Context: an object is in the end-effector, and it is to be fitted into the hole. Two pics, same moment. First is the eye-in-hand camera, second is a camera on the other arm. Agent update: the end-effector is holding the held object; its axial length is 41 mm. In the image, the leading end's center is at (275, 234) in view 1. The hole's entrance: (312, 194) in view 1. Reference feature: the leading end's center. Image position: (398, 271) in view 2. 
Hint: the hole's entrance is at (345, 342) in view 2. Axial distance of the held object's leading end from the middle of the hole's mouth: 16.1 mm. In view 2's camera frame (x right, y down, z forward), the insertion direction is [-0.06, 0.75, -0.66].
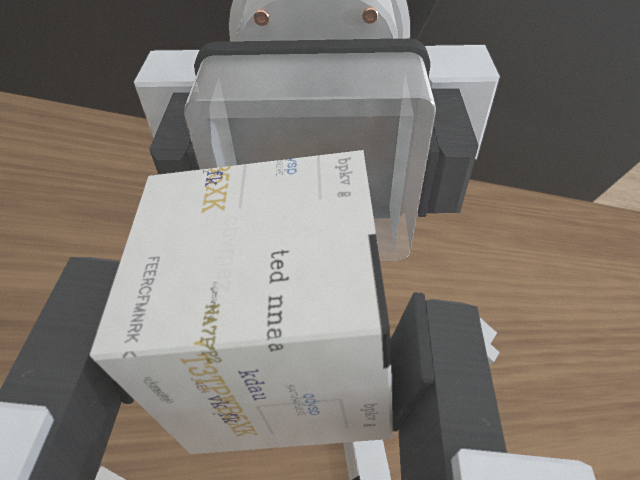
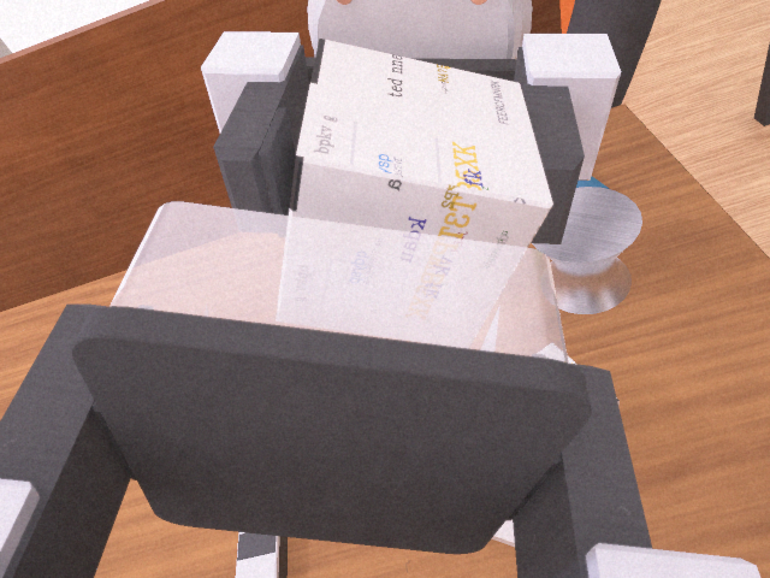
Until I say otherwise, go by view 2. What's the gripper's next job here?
Swing the object's tail end 3 degrees right, pivoting on its leading end. Twist it 6 degrees clockwise, as seen from its tail end. Move the object 8.3 mm left and 2.0 mm away from the camera. Then guide it straight in.
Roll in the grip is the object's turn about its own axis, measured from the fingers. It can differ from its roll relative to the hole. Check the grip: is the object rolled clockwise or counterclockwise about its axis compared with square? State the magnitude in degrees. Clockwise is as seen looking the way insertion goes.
Counterclockwise, 15 degrees
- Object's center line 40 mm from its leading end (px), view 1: (268, 401)
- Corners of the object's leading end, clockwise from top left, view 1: (153, 175), (360, 151), (369, 279), (213, 294)
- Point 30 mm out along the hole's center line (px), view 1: (309, 288)
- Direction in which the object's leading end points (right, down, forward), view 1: [-0.03, -0.74, 0.67]
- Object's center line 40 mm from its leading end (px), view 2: (398, 147)
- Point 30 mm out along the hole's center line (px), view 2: (360, 225)
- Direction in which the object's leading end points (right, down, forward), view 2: [-0.02, 0.75, -0.66]
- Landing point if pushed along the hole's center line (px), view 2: (393, 340)
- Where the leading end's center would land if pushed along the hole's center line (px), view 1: (280, 187)
